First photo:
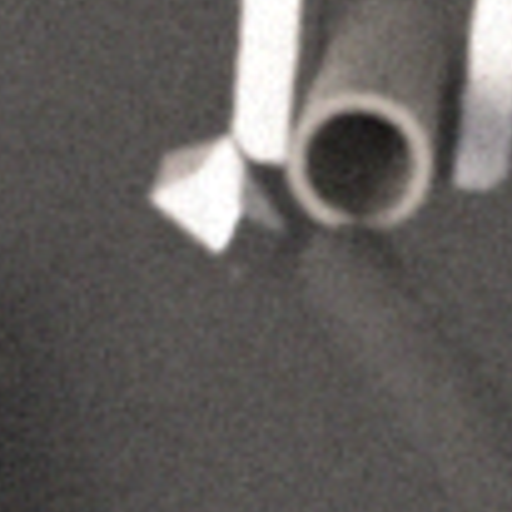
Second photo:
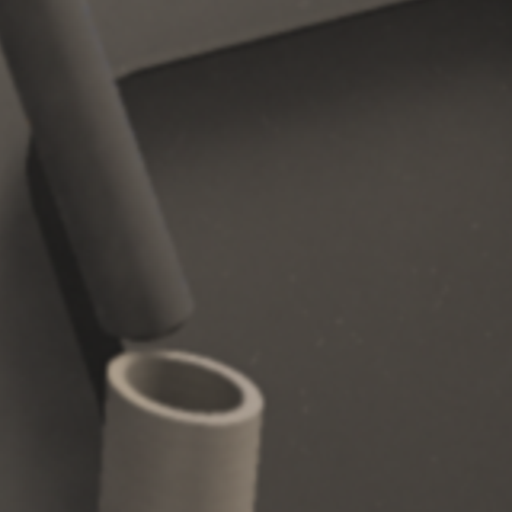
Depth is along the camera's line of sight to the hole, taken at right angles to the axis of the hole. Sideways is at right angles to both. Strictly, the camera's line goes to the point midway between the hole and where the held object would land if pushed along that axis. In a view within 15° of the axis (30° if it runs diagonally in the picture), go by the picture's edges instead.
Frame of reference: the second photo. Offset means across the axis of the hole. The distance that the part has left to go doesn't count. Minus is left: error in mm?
-3 mm
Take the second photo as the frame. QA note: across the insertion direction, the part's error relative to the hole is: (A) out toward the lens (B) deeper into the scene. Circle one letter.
B
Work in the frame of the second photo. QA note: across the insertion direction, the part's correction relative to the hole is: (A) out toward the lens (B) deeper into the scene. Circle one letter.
A
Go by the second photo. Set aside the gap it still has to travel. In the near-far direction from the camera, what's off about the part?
It's too far from the camera.
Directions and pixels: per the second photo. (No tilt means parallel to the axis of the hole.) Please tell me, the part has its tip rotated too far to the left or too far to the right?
Too far to the right.
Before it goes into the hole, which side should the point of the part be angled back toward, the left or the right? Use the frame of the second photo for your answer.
It should be angled back toward the left.
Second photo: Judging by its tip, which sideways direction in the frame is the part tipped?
Right
